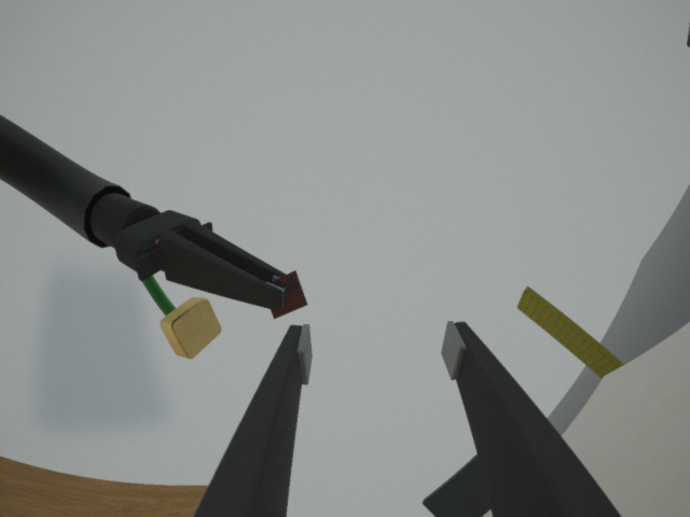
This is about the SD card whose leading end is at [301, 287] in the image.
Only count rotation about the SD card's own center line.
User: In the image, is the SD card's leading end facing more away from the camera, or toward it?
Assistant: toward

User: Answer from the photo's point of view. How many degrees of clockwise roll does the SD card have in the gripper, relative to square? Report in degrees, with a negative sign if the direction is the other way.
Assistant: 24
